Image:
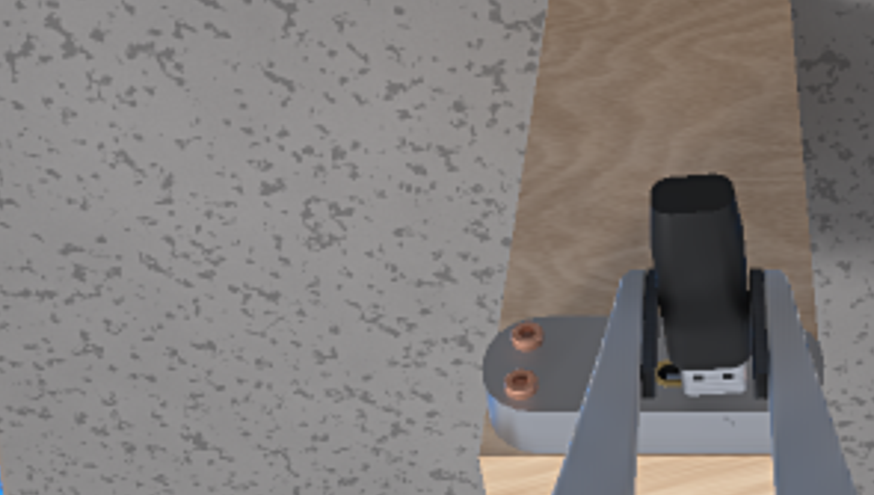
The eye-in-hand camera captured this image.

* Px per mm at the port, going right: 7.7
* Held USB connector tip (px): (715, 387)
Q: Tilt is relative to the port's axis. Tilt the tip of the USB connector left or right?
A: Left
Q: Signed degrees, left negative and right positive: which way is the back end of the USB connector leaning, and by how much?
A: -5°
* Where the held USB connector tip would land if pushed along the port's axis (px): (715, 401)
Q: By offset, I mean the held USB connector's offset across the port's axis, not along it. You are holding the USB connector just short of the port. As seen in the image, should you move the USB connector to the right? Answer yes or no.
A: No
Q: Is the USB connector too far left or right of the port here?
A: right
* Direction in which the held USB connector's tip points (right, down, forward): [0.09, 0.72, 0.69]
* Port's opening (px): (691, 373)
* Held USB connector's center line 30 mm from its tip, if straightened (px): (716, 208)
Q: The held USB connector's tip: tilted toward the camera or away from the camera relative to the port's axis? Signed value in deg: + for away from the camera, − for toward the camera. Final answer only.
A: -2
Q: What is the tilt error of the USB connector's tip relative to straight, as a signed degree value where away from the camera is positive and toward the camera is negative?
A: -2°
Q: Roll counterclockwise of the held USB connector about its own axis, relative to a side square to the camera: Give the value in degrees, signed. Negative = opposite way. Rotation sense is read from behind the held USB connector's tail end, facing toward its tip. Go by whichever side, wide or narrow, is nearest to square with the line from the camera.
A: -5
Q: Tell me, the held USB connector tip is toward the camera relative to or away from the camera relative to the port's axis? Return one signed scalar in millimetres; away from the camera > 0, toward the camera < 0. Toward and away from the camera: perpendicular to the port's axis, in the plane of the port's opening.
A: -4.9
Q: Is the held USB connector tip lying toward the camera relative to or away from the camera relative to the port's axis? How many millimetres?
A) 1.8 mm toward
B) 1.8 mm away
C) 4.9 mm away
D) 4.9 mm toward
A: D
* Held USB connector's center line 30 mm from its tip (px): (692, 204)
